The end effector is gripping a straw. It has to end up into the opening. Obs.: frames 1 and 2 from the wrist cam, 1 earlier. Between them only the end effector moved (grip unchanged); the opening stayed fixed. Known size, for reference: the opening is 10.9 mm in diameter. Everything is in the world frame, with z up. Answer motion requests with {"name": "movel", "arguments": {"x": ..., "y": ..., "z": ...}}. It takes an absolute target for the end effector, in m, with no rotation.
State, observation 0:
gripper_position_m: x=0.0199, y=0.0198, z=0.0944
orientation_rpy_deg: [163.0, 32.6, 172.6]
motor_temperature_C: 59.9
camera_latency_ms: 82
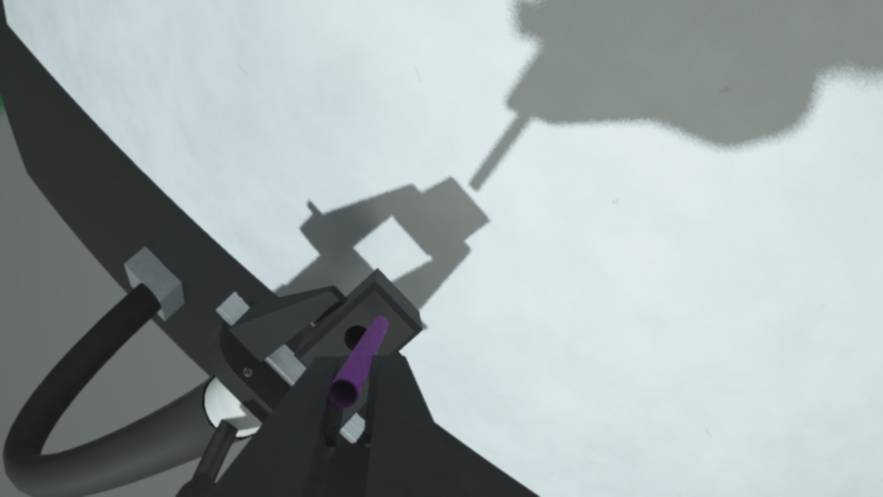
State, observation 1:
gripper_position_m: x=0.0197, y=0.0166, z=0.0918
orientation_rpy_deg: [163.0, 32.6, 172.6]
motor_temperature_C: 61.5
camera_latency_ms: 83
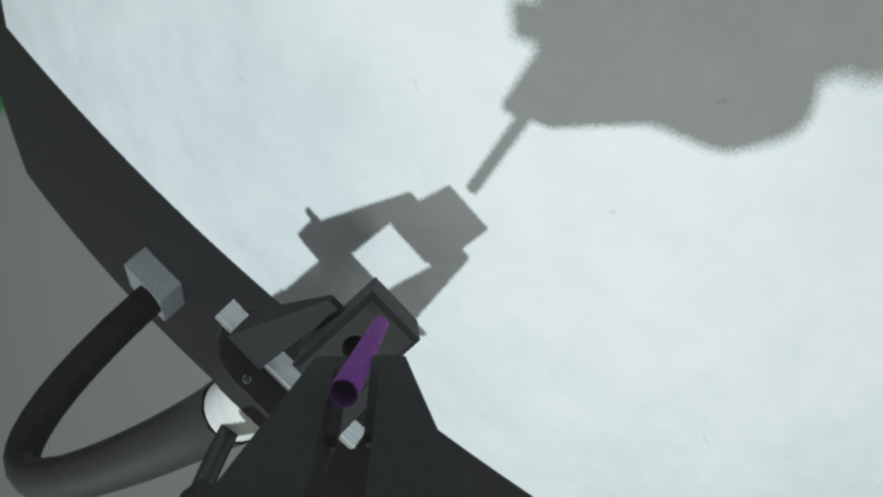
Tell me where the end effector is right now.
x=0.0197, y=0.0166, z=0.0918
